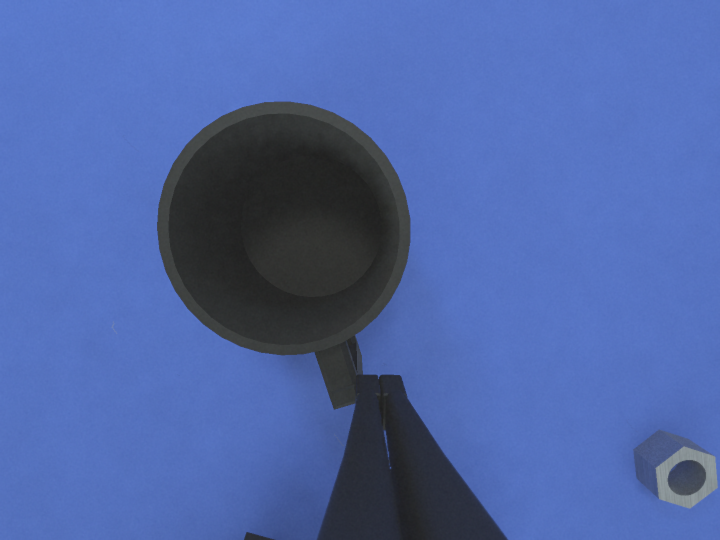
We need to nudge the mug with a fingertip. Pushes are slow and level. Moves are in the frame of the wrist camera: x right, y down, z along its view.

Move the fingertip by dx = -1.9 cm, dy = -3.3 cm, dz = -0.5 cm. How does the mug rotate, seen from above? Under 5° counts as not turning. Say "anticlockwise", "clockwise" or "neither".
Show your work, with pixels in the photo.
The push goes from (378, 390) to (323, 299).
In the photo, it goes mostly up.
The center of mass is at (308, 242). Projected to the push's height, it's at (294, 249).
The push's line passes through the center of mass.
Pushing up, through the center of mass, slides it with almost no turn.
Answer: neither

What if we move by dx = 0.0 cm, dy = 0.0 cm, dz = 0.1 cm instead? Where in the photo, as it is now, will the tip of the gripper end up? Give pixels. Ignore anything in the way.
(378, 390)

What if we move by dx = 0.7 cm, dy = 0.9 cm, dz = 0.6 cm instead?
(396, 410)

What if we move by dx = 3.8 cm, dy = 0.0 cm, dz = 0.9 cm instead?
(477, 383)

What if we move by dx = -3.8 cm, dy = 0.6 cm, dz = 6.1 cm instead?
(299, 364)

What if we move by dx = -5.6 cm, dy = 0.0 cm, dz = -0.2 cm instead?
(218, 392)

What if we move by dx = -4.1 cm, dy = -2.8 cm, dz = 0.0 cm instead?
(261, 312)

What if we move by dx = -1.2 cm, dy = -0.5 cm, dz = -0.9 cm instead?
(342, 384)

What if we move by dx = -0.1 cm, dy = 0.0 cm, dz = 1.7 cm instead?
(374, 377)
